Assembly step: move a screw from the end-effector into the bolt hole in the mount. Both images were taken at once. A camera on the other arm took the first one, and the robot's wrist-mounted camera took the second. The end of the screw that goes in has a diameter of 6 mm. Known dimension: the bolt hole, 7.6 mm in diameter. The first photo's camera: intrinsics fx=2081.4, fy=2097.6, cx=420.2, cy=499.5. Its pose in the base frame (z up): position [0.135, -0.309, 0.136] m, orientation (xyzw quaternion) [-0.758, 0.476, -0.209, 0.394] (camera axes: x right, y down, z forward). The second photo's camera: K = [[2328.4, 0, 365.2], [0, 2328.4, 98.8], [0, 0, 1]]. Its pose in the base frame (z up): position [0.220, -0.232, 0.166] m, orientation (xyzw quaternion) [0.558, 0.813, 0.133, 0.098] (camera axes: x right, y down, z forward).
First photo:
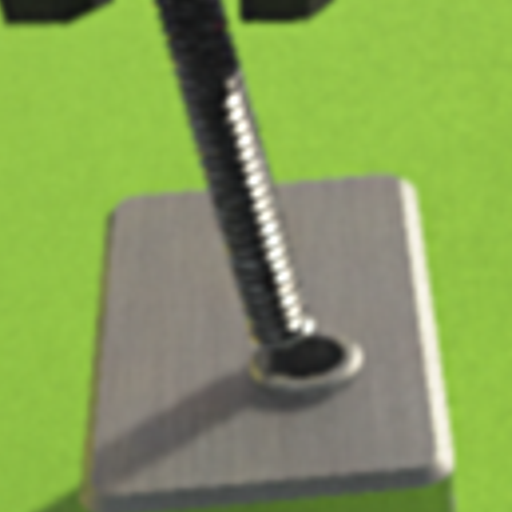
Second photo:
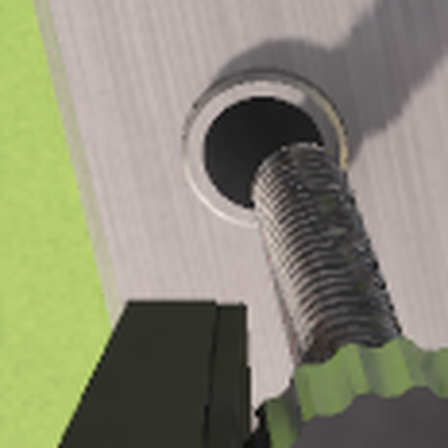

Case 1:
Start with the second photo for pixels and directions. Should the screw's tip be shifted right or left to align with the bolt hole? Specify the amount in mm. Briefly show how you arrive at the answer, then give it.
Leading end at (299, 186), bolt hole at (263, 154)
Gap along the axis ≈ 1.5 mm
Pushed straight in, it lands at (300, 177)
Its miss has a component of 39.5 px right
Scale that way ≈ 16.27 px/mm
Offset = 39.5 / 16.27 = 2.4 mm
So: 2.4 mm left
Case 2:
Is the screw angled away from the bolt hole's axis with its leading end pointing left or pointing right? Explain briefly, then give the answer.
Leading end at (299, 186)
30 mm back along its center line: (365, 409)
If it were straight, that would be at (276, 408)
The difference has a component of 89.1 px right
At about 20.46 px/mm, that's 89.1 / 20.46 = 4.4 mm
Its back end leans asin(4.4 / 30) = 8° that way, so its leading end points left
So: left
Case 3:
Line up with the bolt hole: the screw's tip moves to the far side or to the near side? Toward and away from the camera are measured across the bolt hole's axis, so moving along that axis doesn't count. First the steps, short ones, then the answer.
The second photo: leading end at (299, 186), bolt hole at (263, 154)
The first photo: leading end at (281, 333), bolt hole at (304, 356)
Let g be the gap along the axis, d the offset away from the second photo's camera, and s the offset to the right in the second photo
s ≈ 2.4 mm
In the second photo it looks 1.6 mm out along the axis: 0.35 g + 0.94 d - 0.02 s = 1.6
In the first photo it looks 2.3 mm out along the axis: 0.84 g + 0.51 d + 0.18 s = 2.3
Solving: g = 1.5 mm, d = 1.2 mm
So: near side
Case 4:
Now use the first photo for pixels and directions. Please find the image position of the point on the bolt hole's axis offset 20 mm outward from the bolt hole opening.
(283, 159)
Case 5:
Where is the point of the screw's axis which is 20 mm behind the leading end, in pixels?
(226, 137)
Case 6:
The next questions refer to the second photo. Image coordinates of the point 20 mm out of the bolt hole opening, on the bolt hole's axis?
(244, 284)
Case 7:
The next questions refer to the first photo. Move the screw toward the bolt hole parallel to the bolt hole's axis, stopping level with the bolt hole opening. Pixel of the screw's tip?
(283, 346)
